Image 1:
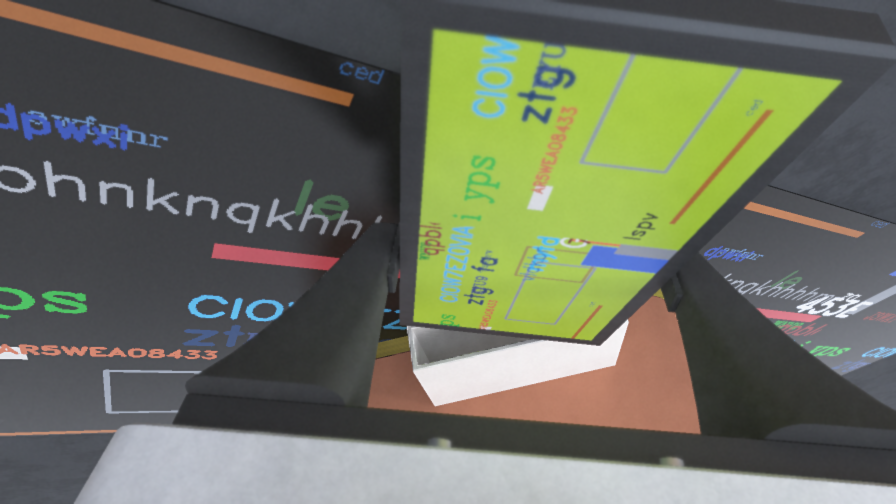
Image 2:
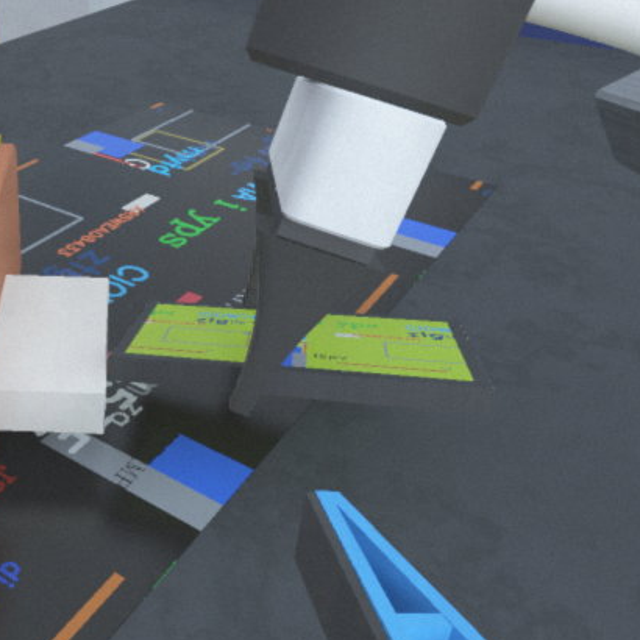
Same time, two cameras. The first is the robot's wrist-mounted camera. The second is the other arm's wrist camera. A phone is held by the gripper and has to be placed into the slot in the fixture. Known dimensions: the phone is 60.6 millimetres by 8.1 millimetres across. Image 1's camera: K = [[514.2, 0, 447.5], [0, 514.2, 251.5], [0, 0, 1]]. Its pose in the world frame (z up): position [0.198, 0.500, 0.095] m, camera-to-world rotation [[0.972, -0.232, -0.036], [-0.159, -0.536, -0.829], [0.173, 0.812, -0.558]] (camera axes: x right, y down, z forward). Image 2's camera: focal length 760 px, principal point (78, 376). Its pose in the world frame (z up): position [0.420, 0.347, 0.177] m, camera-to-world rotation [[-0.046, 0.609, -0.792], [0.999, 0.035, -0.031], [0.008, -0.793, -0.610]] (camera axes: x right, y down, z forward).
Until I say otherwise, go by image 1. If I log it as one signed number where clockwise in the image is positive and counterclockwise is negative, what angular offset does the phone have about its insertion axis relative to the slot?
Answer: 15°
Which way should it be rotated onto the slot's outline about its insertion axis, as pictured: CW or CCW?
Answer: CCW
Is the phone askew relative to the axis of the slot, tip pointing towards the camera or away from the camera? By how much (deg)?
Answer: 5° away
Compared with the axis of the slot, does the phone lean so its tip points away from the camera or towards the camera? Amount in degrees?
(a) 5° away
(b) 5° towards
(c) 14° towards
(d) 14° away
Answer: a
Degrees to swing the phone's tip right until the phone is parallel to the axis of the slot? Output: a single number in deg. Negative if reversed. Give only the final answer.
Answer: 14
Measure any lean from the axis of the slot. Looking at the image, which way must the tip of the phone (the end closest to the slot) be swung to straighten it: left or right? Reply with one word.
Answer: right
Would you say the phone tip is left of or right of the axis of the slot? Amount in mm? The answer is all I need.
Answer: 4.2 mm left
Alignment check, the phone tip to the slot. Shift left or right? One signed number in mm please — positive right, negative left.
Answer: 4.2
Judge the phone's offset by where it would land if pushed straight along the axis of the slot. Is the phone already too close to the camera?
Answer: Yes
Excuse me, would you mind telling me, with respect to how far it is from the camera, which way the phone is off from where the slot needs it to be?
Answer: Too near the camera
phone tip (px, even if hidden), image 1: (500, 324)
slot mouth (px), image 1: (513, 323)
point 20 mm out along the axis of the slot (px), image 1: (510, 294)
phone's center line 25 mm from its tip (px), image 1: (516, 289)
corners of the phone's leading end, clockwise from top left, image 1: (405, 305), (594, 325), (595, 343), (403, 323)
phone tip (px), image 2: (128, 336)
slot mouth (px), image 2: (106, 349)
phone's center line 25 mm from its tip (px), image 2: (201, 341)
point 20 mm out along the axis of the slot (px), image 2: (165, 351)
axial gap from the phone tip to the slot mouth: 7.4 mm
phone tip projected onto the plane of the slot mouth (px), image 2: (107, 335)
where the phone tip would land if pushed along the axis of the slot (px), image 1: (502, 334)
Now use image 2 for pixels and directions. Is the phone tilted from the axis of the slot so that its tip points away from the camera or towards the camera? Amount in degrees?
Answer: 14° away
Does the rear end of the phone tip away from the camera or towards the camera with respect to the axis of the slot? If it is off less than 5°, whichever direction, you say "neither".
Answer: towards
